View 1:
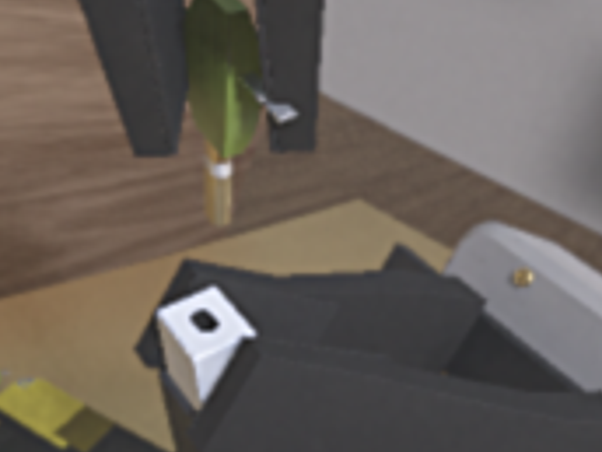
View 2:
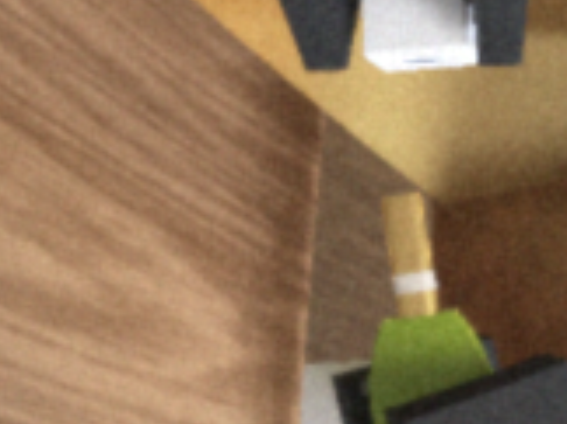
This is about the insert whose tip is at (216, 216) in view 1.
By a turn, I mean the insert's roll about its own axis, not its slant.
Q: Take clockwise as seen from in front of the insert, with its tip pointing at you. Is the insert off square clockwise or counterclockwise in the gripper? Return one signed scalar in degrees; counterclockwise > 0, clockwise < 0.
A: -32

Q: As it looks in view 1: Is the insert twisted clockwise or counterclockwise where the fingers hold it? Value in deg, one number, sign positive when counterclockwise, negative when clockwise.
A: 32

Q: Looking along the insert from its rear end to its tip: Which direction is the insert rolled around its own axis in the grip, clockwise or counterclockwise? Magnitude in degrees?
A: 32 degrees counterclockwise

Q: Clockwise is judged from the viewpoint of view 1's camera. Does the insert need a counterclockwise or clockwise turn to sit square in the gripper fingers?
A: Clockwise
